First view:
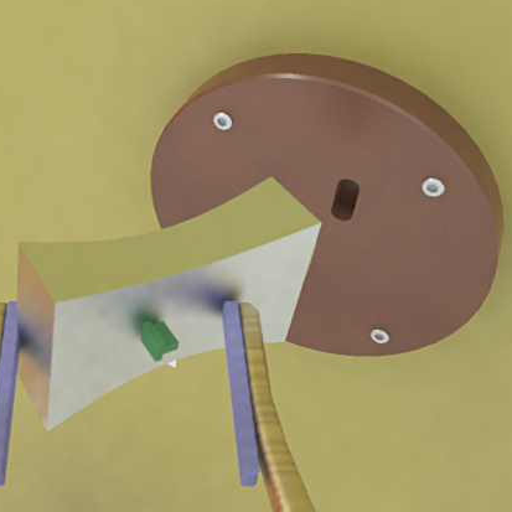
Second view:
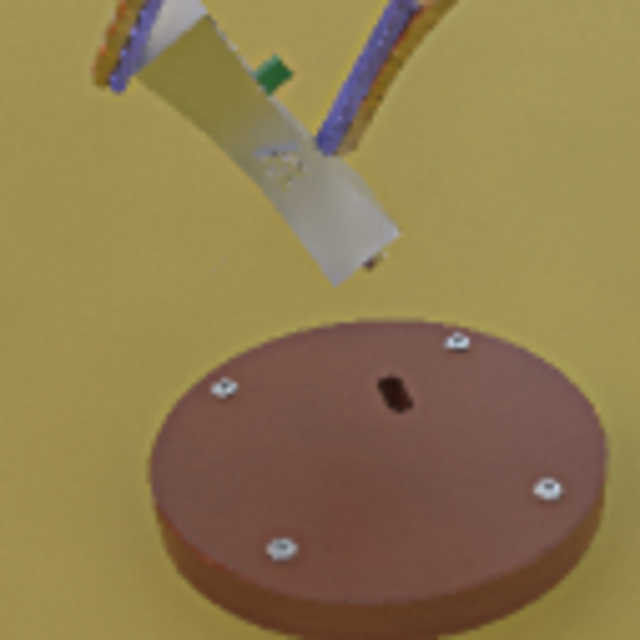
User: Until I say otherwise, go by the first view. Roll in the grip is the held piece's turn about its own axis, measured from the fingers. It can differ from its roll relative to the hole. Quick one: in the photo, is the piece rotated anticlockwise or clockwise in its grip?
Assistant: It's rotated clockwise in its grip.
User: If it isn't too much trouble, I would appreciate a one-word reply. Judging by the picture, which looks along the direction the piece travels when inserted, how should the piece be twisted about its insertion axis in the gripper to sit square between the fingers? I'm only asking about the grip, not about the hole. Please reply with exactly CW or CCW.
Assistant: CCW
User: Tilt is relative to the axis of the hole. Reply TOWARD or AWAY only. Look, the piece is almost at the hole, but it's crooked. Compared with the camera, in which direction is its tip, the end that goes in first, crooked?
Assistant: AWAY
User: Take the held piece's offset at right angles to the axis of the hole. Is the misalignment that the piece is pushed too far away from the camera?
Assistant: No
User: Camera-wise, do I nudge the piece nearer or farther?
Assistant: farther
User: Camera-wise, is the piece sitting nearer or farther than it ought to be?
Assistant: nearer
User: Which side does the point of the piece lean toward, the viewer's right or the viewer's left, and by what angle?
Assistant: The viewer's right, 35°
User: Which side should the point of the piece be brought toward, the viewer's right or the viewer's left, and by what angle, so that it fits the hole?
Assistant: The viewer's left, 35°
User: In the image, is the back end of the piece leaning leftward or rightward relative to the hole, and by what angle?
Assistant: Leftward, 35°
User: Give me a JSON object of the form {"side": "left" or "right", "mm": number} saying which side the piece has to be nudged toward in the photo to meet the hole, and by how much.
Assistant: {"side": "right", "mm": 2.9}
